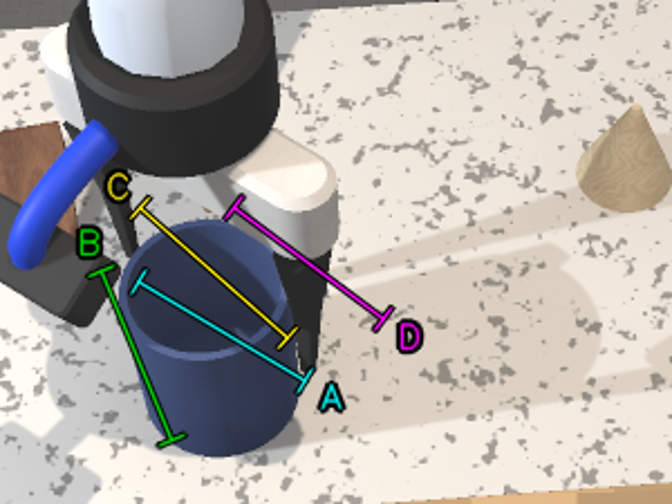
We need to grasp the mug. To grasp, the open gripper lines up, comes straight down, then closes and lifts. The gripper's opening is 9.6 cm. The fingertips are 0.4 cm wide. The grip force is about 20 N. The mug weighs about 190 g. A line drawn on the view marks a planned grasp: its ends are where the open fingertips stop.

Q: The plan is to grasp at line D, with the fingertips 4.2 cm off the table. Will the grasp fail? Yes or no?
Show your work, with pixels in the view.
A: Open fingertips: (233, 207) and (383, 318)
Way in: clear.
The fingers overlap it by 3.1 cm from their tips.
Width at the pads: 1.1 cm
Once gripped, the pads press on it head-on.
Weight: about 190 g
Center of mass: (225, 339), 5.4 cm horizontally from the middle of where it's gripped
The pads can hold that.
Answer: No
